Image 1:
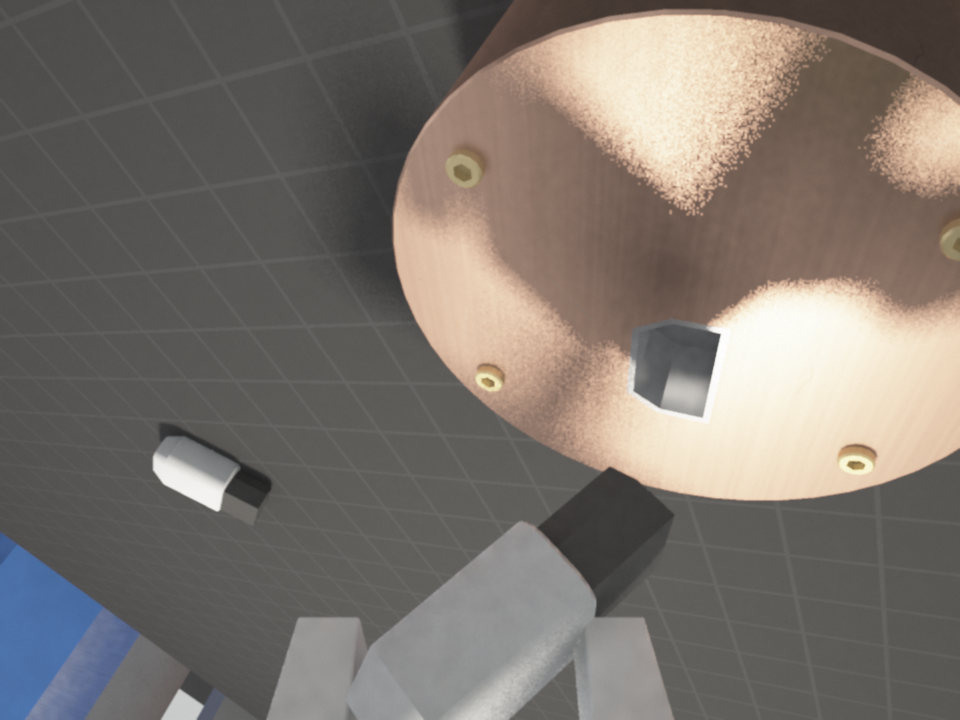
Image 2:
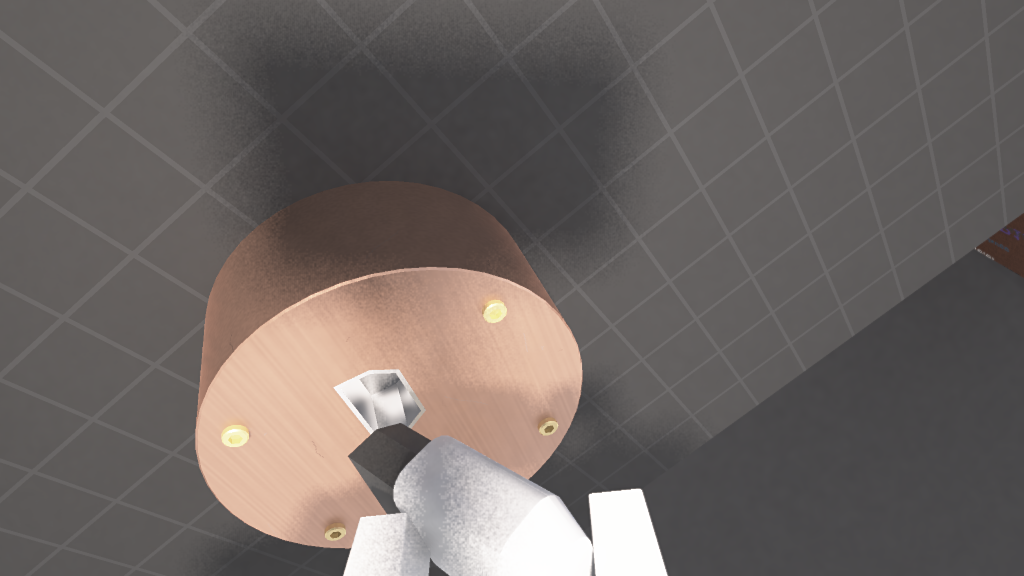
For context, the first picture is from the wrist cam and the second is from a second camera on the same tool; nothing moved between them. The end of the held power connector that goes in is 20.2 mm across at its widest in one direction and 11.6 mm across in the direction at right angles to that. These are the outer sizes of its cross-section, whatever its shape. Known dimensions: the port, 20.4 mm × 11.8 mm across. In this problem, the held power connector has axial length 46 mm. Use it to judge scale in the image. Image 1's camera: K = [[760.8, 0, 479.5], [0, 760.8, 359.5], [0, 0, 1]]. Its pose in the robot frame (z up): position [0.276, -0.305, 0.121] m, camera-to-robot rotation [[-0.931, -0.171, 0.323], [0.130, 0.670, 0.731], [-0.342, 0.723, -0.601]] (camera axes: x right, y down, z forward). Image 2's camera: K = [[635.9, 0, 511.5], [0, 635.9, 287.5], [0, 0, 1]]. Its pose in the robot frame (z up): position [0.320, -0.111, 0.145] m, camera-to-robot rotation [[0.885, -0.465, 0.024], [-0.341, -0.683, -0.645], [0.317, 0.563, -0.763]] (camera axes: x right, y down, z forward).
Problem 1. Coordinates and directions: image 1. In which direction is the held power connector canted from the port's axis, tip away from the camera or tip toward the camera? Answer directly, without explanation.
toward

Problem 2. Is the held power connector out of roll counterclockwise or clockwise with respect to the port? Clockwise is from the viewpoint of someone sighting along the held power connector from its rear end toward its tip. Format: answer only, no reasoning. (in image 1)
clockwise

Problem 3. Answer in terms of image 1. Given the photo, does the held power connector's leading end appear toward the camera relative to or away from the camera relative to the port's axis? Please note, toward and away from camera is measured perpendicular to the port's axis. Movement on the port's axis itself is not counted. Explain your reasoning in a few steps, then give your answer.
Image 1: tip at (636, 513), port at (673, 370)
Image 2: tip at (392, 467), port at (385, 403)
Let g be the gap along the axis, d the offset away from image 1's camera, and s the offset to the right in image 1
s ≈ 0.0 mm
In image 1 it looks 21.4 mm out along the axis: 0.75 g + 0.66 d = 21.4
In image 2 it looks 12.2 mm out along the axis: 0.72 g - 0.68 d + 0.15 s = 12.2
Solving: g = 22.9 mm, d = 6.4 mm
=> away

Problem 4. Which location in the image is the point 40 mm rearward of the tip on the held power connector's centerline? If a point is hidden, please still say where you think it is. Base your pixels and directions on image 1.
(418, 708)

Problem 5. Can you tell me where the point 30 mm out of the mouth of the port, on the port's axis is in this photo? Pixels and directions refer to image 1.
(630, 535)

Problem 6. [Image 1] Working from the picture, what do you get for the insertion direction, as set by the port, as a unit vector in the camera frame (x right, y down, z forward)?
[0.34, -0.72, 0.60]

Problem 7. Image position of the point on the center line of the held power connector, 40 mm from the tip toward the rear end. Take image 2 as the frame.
(547, 572)

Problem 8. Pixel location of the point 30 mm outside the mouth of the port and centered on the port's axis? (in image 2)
(410, 513)

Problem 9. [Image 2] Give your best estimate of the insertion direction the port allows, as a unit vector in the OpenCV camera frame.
[-0.32, -0.56, 0.76]

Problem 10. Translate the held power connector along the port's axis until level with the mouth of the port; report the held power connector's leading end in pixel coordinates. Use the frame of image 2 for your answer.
(374, 386)

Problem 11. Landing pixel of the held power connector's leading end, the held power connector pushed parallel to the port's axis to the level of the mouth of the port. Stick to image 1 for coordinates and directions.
(667, 394)

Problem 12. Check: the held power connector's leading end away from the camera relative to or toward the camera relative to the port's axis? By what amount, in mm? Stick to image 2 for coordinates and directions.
toward, 6.1 mm

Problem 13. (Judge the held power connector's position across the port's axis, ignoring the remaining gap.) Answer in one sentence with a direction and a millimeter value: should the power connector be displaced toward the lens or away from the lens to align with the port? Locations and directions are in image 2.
It should be displaced 6.1 mm away from the lens.
